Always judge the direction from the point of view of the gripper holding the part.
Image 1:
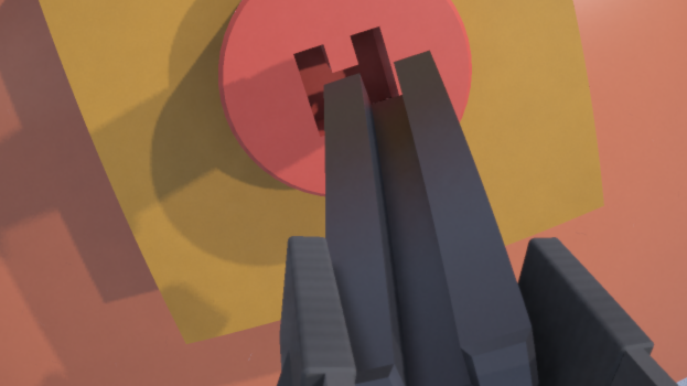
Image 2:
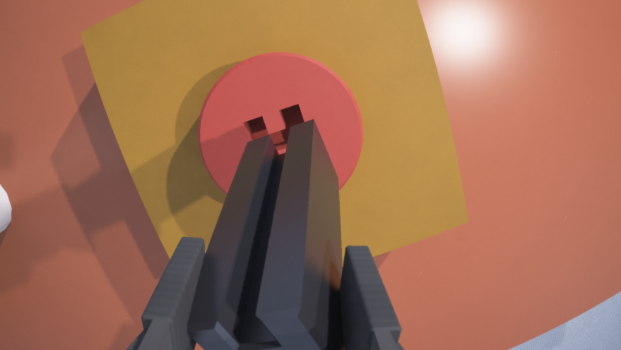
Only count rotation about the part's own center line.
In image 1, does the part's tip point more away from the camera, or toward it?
Away
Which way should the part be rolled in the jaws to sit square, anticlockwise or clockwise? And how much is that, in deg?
26.3° clockwise
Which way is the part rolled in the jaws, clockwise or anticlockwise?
Anticlockwise
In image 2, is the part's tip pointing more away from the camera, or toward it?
Away
